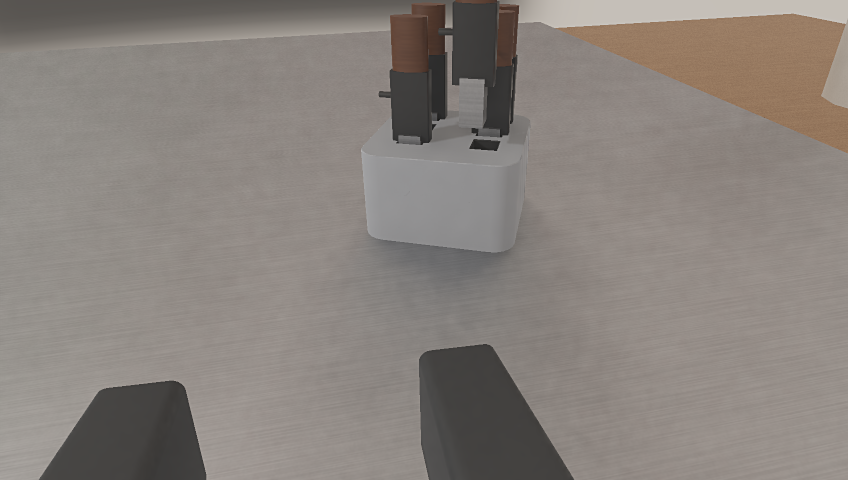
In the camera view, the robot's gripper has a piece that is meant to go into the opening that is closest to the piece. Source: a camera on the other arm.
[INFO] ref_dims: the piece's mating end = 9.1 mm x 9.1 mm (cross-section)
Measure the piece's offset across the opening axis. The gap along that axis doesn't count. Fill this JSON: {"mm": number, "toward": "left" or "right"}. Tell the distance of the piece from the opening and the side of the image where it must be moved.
{"mm": 5.2, "toward": "right"}
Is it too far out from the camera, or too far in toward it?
Too far in toward the camera, 5.1 mm.
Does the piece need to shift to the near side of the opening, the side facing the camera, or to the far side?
far
